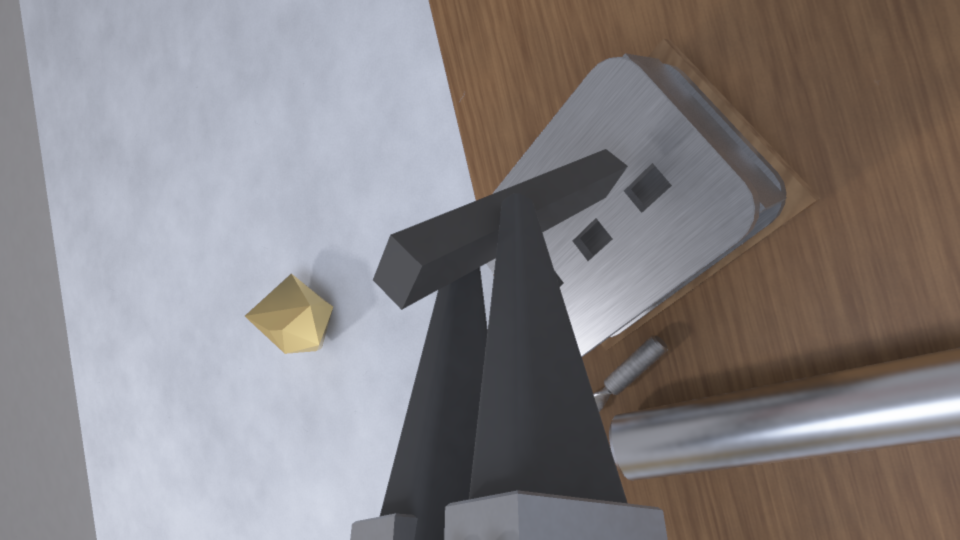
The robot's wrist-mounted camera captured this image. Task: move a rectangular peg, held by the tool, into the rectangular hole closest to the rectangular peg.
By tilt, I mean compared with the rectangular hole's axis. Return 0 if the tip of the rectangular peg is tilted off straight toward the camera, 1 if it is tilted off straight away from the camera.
1
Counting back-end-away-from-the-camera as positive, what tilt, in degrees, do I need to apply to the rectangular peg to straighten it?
2 degrees
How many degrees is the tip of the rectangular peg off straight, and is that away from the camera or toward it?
2°, away from the camera
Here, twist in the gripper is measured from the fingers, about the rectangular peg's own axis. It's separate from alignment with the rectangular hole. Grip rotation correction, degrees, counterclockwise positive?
-20°
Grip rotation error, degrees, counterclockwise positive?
+20°
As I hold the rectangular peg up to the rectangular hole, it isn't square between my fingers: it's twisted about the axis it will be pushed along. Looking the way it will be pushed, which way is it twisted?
Counterclockwise
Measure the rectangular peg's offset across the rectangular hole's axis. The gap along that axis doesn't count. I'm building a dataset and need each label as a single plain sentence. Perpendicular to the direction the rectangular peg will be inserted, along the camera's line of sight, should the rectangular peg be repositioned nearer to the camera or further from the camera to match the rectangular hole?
It should be repositioned nearer to the camera.
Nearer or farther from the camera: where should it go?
nearer
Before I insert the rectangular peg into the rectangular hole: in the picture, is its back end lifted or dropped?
Dropped
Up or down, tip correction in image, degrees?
Down 7°
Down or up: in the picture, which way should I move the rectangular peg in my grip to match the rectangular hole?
down
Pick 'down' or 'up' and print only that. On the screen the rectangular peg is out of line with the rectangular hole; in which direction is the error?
up
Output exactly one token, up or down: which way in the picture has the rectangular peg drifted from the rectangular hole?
up
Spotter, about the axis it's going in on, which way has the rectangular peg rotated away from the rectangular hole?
Counterclockwise
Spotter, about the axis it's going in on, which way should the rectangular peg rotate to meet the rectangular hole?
Clockwise
